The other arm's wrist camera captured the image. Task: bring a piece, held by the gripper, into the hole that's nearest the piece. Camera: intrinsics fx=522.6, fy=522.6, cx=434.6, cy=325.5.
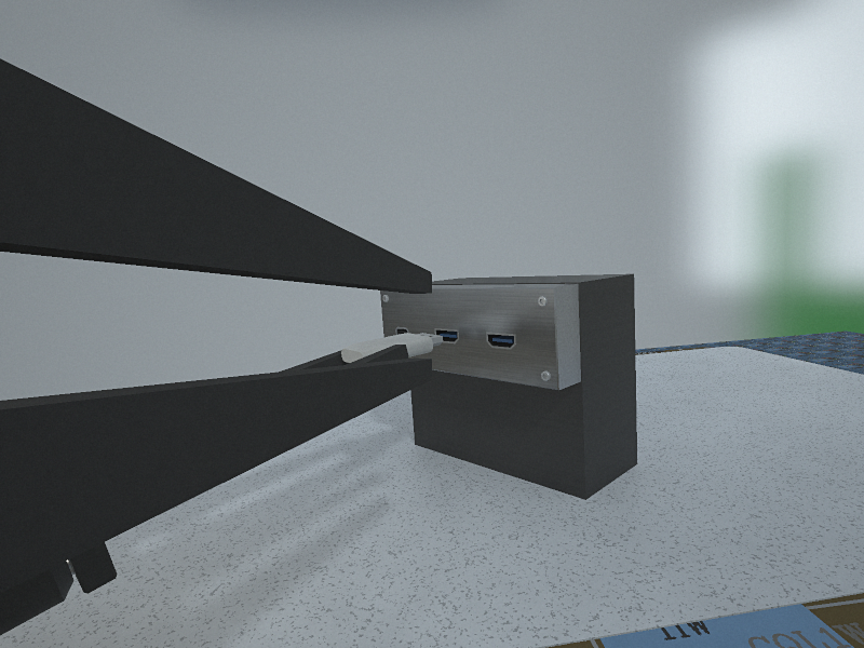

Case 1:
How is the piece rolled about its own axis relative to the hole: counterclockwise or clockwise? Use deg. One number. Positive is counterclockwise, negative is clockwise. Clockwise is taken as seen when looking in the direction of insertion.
-2
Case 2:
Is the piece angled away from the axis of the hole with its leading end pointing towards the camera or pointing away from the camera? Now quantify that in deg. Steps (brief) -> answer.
If it were straight, the piece would be seen about 48° from end-on
It's seen about 49° from end-on
Its rear end leans 49 - 48 = 1° away from the camera, so its leading end points towards the camera
So: towards, 1°
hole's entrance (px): [446, 335]
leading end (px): [433, 338]
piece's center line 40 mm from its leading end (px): [363, 354]
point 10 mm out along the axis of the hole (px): [431, 339]
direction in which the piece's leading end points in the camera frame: [0.73, -0.15, 0.66]
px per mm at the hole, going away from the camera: 1.4
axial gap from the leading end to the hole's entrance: 9.2 mm
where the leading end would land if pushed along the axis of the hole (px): [446, 335]
